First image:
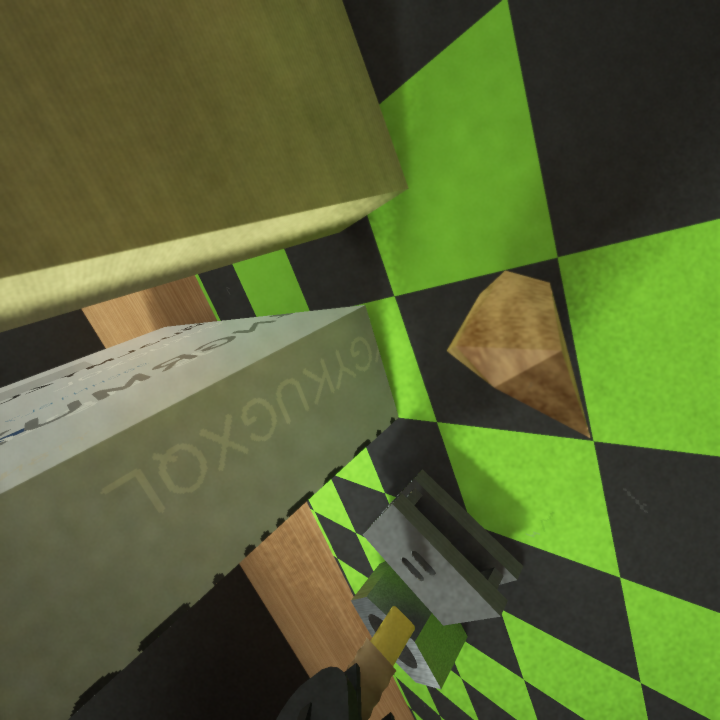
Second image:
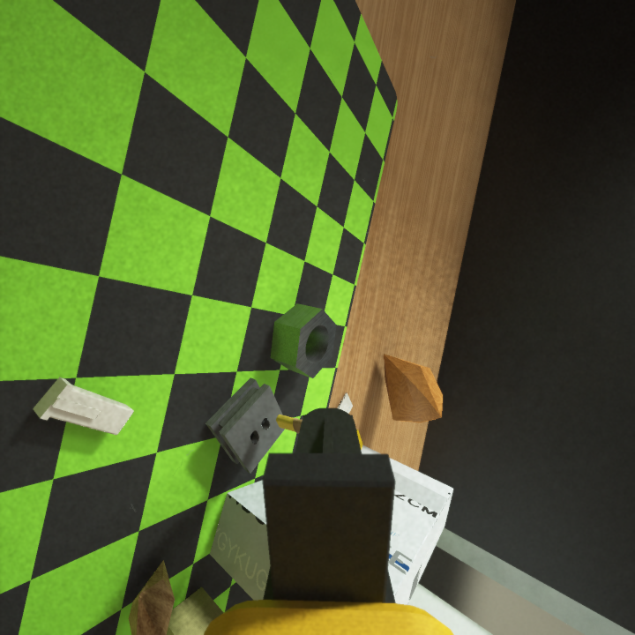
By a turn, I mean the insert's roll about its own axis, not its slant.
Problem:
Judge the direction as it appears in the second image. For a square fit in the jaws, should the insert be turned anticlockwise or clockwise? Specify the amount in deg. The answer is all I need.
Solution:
20.6° clockwise
